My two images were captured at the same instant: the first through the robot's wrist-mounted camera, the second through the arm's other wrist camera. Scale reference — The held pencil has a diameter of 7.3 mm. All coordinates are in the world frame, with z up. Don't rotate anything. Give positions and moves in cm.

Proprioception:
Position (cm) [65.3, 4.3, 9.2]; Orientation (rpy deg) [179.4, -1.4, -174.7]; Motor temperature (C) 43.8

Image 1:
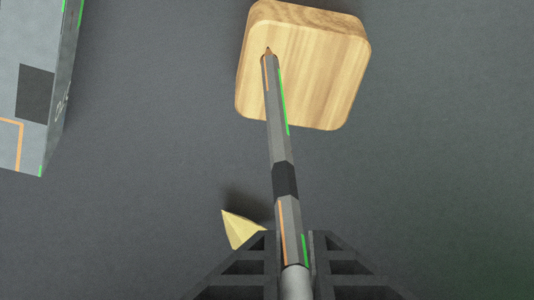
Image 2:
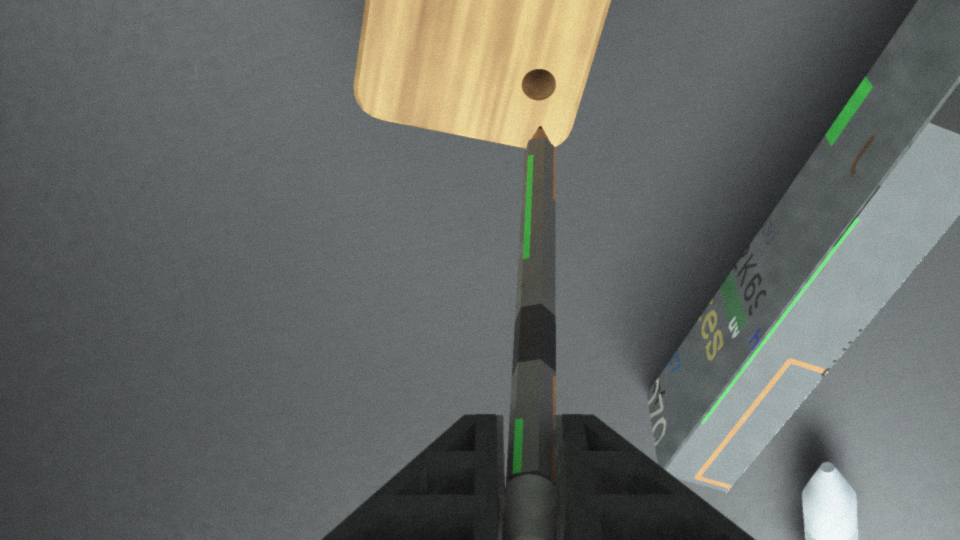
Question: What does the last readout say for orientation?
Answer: [179.4, -1.4, -174.7]
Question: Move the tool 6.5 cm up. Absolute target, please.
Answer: [65.3, 4.3, 15.7]
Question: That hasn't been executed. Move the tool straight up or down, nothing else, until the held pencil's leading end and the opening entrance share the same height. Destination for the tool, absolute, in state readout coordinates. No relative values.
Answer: [65.3, 4.3, 8.8]
